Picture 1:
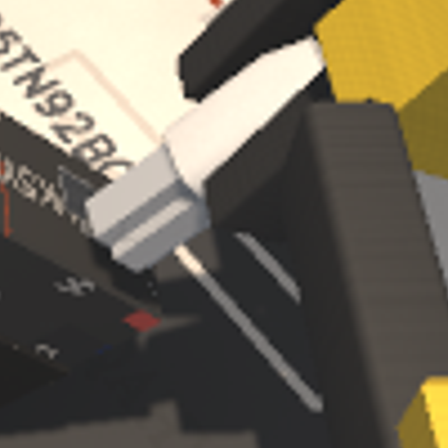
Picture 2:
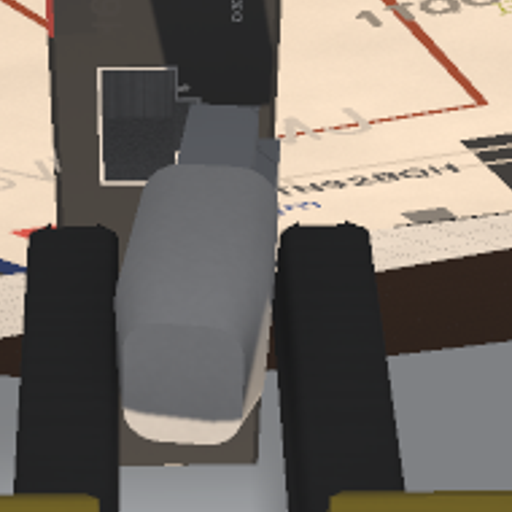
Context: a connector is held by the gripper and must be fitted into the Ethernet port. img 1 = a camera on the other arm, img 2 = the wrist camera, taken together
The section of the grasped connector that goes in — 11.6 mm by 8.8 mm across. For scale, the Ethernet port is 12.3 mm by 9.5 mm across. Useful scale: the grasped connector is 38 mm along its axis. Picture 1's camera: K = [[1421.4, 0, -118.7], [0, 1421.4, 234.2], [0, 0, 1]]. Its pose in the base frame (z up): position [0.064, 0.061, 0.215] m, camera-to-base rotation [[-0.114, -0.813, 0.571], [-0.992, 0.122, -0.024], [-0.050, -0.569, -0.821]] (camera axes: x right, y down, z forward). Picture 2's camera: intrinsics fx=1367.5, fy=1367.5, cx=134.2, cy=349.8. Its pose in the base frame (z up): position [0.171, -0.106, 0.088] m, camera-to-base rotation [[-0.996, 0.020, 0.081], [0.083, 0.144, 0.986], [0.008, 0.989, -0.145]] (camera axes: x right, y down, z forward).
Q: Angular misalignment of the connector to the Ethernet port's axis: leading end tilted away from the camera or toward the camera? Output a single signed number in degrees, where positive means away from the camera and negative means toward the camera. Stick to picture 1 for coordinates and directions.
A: -5

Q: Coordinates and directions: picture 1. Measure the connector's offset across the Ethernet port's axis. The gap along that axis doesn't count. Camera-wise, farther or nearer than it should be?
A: Nearer

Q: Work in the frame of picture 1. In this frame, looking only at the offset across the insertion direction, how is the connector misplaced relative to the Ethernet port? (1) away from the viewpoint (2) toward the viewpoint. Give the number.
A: 2

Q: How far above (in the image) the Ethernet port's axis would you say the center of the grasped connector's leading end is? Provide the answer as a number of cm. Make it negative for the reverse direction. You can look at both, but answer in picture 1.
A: -0.6

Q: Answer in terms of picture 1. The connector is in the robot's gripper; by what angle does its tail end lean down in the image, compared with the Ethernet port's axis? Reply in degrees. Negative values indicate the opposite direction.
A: -6

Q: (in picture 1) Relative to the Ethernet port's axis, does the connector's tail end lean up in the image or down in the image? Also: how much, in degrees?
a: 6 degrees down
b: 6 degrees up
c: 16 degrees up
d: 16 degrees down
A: b
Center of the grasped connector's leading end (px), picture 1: [115, 236]
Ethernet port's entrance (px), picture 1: [90, 205]
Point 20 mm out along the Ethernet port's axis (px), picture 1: [203, 139]
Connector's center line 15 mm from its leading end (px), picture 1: [200, 175]
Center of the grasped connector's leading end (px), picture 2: [223, 158]
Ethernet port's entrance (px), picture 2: [138, 127]
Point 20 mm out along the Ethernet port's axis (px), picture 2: [138, 228]
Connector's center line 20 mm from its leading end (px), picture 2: [204, 265]
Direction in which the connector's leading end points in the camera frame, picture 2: [0.14, -0.57, 0.81]
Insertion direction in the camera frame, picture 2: [0.00, -0.58, 0.82]
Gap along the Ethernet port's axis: 0.4 cm
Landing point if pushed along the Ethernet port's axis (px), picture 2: [221, 138]
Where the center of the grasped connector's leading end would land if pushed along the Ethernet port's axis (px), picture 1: [91, 249]

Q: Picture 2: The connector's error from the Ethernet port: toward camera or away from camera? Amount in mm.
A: Away from camera, 2 mm.
